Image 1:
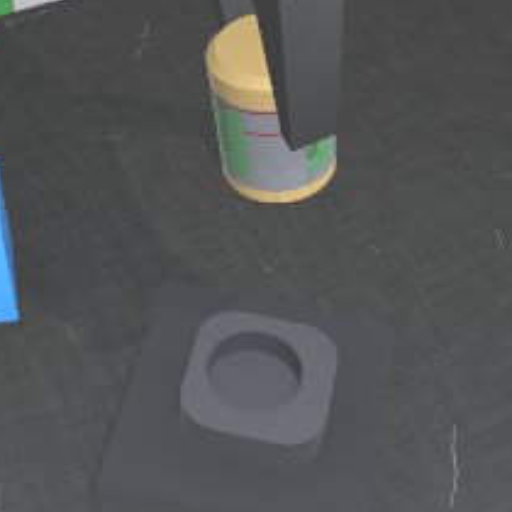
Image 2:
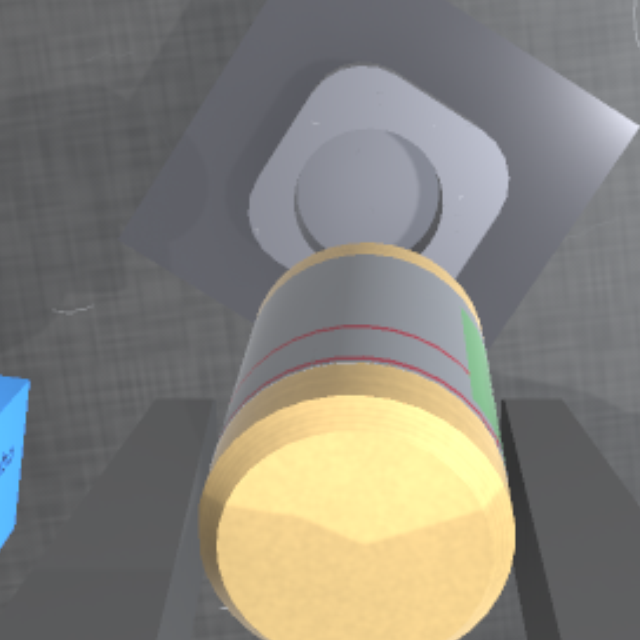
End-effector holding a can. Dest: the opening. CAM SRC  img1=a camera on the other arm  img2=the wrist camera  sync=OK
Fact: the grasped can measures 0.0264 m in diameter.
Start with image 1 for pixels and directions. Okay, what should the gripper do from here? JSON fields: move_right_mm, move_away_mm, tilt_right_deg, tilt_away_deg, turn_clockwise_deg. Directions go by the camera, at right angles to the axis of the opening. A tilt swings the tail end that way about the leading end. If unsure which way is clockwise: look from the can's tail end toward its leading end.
{"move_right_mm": 0.3, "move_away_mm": -0.8, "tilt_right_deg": 8, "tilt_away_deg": 2, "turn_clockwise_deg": 0}
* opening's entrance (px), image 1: (254, 370)
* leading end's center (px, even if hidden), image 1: (279, 167)
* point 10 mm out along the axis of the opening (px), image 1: (257, 351)
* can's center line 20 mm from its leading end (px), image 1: (273, 102)
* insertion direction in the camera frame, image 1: [0.03, 0.64, 0.77]
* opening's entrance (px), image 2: (368, 202)
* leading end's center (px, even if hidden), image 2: (368, 342)
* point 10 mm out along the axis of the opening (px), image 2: (369, 212)
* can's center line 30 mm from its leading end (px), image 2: (357, 504)
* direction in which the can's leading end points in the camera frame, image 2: [0.04, -0.26, 0.96]
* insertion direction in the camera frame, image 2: [0.00, -0.12, 0.99]
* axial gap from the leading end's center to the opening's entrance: 83 mm
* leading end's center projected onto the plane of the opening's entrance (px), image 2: (364, 202)
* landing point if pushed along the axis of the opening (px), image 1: (253, 368)
